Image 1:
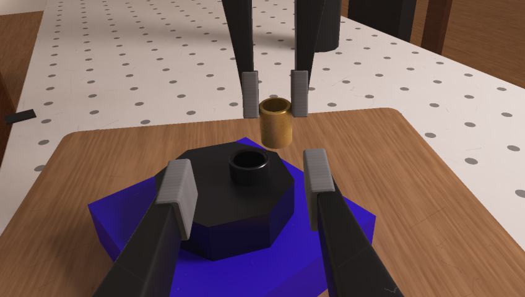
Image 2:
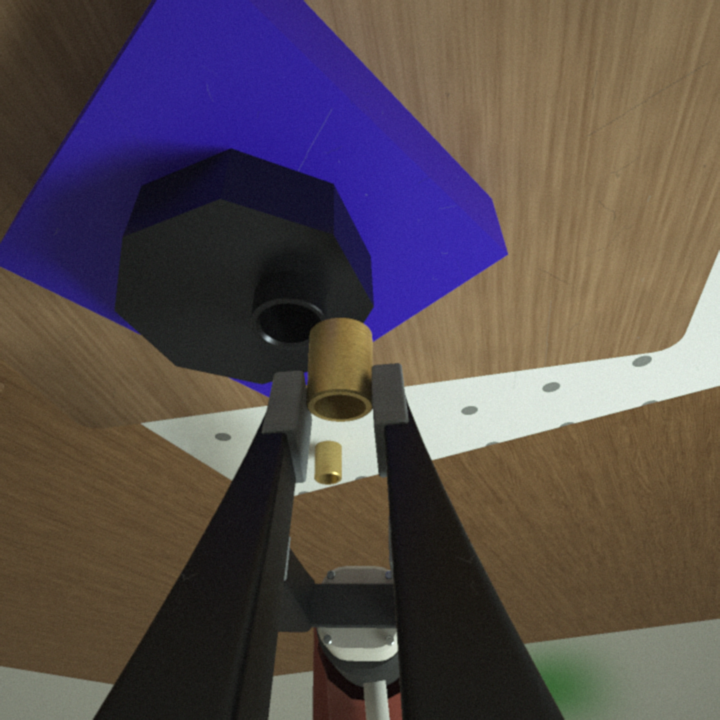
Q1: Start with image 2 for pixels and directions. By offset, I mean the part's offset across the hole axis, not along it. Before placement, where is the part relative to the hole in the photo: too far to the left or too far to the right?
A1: It's too far to the right.
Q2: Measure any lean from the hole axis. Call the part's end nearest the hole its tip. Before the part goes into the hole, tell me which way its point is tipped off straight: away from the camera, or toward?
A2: Toward
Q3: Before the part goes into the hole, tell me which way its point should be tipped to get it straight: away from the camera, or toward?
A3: Away
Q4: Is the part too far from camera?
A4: No
